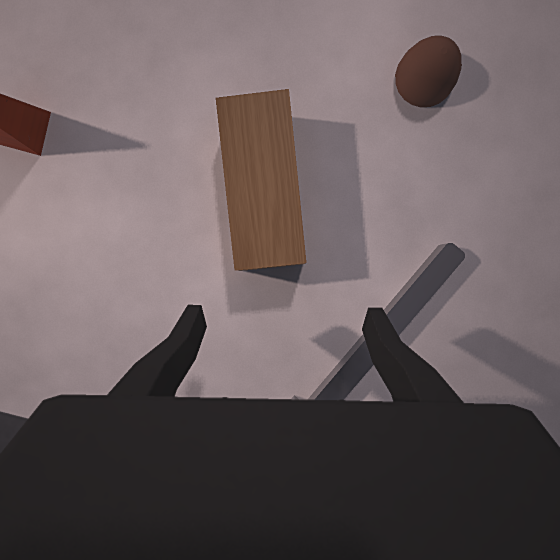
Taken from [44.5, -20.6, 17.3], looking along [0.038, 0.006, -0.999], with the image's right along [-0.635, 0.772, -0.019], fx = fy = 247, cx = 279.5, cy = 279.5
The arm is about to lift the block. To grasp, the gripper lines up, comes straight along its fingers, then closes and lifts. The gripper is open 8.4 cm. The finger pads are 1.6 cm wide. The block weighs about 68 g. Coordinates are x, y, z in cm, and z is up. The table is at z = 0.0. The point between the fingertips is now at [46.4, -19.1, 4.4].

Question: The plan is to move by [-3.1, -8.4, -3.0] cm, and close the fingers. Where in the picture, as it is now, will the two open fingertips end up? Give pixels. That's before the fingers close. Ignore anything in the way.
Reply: [147, 187] and [279, 188]

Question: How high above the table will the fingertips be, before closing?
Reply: 1.5 cm

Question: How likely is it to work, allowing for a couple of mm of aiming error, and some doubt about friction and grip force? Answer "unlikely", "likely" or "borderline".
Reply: unlikely
